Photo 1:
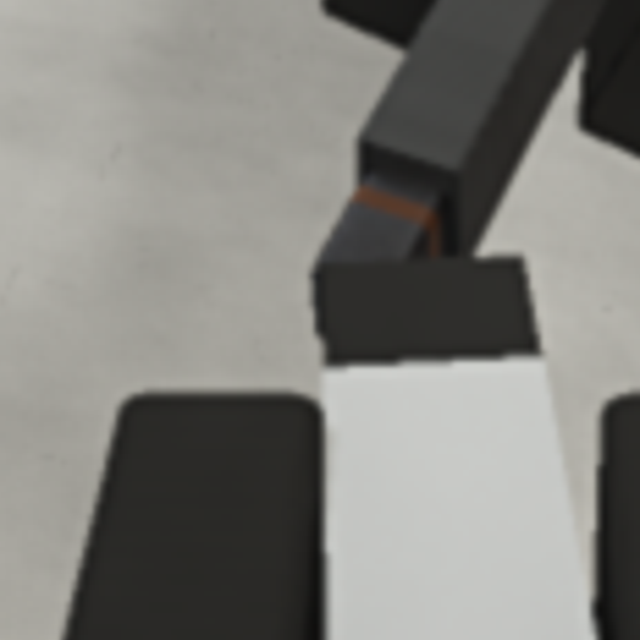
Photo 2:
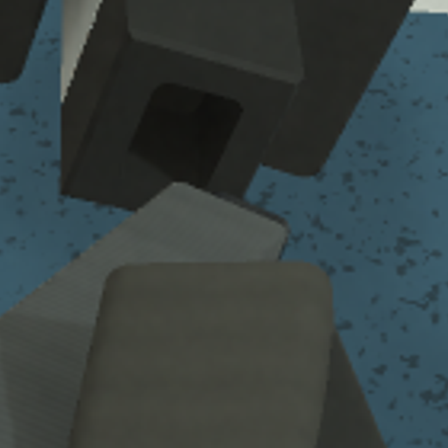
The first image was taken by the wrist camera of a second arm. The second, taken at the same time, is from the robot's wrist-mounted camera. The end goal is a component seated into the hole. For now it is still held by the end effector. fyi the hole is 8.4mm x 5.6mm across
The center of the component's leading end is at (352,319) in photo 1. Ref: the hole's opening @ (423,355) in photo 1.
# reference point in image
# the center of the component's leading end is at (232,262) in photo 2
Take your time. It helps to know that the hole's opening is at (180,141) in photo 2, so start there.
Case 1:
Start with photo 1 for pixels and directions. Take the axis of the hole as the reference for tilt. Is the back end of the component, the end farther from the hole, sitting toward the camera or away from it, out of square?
Toward the camera

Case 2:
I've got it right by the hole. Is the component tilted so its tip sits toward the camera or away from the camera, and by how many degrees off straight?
Tip away from the camera, 20°

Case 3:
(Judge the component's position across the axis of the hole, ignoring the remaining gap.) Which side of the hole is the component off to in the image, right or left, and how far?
Left, 4 mm

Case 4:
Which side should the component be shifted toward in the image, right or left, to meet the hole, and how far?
Right, 4 mm

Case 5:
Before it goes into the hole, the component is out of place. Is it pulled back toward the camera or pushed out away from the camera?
Pushed out

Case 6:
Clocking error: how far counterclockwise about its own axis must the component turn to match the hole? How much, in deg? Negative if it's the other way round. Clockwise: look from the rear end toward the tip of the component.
-4
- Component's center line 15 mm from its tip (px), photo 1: (451,137)
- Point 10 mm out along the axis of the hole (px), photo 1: (413,254)
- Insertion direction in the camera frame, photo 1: [0.08, 0.52, -0.85]
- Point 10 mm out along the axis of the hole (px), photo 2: (187,256)
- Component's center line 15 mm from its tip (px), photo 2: (156,345)
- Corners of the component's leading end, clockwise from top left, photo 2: (214,189), (293,222), (251,334), (174,301)
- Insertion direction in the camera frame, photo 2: [-0.18, -0.74, 0.65]
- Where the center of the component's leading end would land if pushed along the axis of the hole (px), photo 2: (225,184)
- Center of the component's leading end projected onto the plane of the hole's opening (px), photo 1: (355,394)

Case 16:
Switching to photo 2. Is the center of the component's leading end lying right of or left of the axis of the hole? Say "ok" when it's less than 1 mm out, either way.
Right

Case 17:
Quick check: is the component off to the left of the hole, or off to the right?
It's off to the right.
